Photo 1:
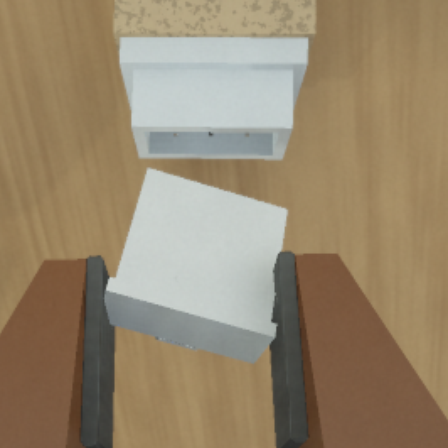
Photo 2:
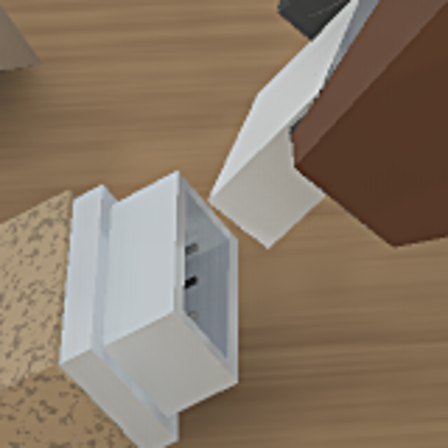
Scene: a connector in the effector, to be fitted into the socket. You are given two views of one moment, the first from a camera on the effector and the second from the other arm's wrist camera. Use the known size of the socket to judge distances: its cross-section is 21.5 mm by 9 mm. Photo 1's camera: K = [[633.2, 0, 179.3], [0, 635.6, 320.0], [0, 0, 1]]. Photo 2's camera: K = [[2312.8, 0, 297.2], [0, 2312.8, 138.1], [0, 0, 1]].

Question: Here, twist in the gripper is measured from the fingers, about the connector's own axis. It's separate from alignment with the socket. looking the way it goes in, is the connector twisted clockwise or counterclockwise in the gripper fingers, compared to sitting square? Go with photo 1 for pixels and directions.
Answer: clockwise
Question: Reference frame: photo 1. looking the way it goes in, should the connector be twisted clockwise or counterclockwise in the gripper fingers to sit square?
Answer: counterclockwise
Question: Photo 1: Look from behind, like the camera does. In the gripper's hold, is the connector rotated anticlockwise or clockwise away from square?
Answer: It's rotated clockwise by 13 degrees.
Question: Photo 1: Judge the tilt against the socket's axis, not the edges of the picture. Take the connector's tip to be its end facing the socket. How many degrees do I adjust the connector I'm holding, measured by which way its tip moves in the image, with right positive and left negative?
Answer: -9°
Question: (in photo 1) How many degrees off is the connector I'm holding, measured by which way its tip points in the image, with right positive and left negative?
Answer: 9°
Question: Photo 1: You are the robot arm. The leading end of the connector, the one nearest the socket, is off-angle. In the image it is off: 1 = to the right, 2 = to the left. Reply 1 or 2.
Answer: 1
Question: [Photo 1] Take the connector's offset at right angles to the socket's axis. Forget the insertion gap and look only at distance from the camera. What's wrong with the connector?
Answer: Too close to the camera.
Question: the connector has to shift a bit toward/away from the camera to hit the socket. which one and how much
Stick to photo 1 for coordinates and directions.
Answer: away, 8.9 mm
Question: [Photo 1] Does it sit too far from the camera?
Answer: No.
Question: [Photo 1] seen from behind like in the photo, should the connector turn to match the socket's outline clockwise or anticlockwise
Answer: anticlockwise
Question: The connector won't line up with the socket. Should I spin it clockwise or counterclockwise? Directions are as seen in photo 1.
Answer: Spin it 11° counterclockwise.
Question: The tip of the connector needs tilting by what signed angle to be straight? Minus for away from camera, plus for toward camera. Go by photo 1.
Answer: +22°
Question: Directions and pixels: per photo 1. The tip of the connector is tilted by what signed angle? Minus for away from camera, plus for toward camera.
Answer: -22°
